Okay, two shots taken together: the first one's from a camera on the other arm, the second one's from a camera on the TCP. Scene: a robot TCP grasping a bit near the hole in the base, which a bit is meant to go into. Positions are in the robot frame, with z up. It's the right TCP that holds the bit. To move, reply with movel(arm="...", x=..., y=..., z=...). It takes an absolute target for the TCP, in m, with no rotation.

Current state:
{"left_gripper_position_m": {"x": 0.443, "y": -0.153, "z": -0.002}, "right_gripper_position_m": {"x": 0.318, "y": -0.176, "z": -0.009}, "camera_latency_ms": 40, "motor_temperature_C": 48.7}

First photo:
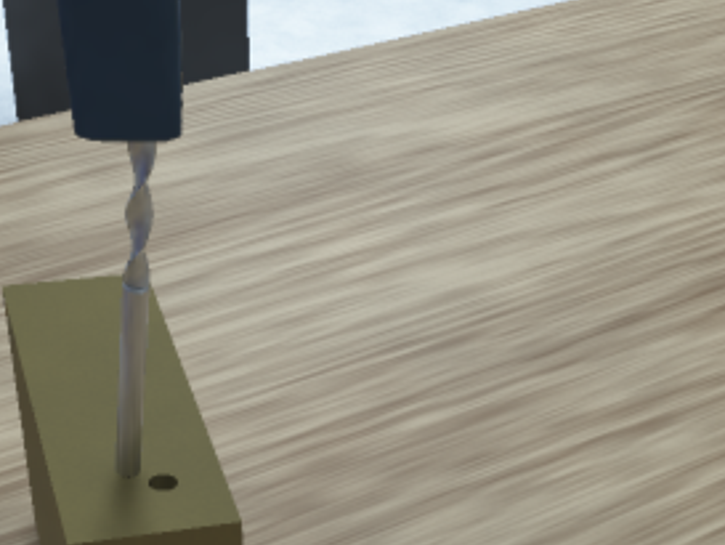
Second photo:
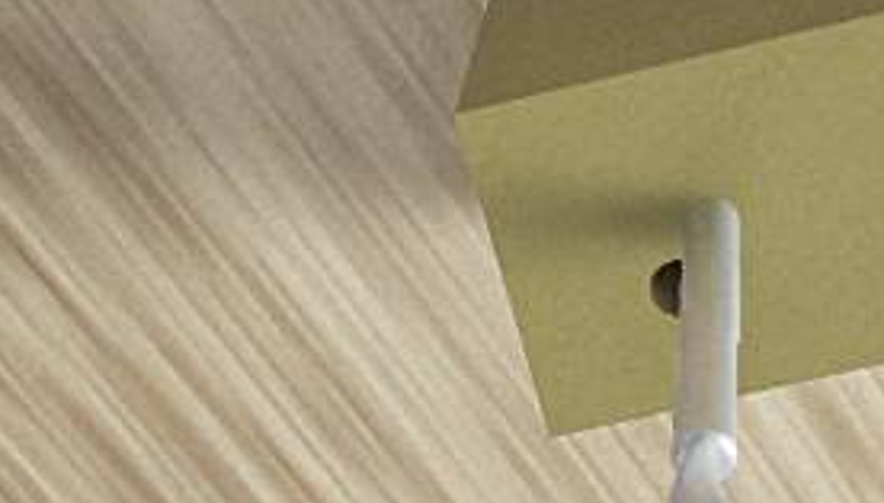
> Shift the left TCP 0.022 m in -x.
movel(arm="left", x=0.421, y=-0.153, z=-0.002)
